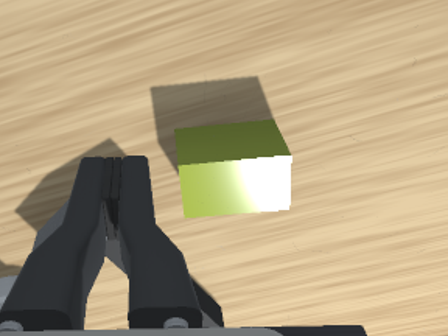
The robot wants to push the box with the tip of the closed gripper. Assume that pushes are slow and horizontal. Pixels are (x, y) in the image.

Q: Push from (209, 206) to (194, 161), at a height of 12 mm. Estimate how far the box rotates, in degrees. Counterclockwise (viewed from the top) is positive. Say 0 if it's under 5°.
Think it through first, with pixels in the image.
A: In the image, it goes mostly up.
The center of mass is at (230, 167). Projected to the push's height, it's at (228, 162).
The push's line passes left of the center of mass.
Pushing up, left of the center of mass, turns it clockwise.
Answer: -41
